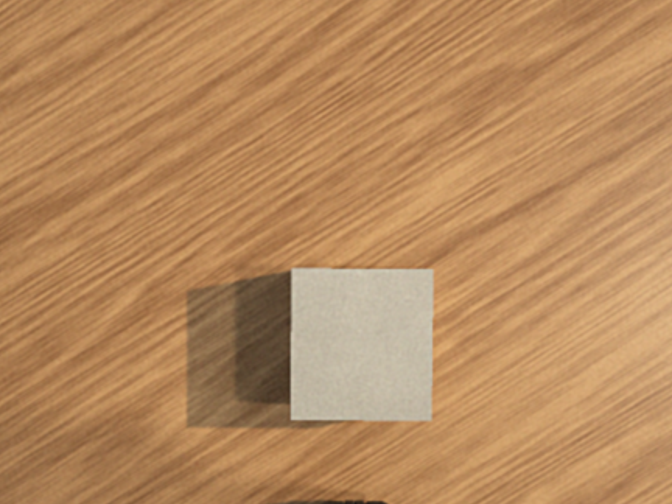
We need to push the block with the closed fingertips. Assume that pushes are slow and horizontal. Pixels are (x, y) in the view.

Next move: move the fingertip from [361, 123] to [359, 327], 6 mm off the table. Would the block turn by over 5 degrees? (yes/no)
no
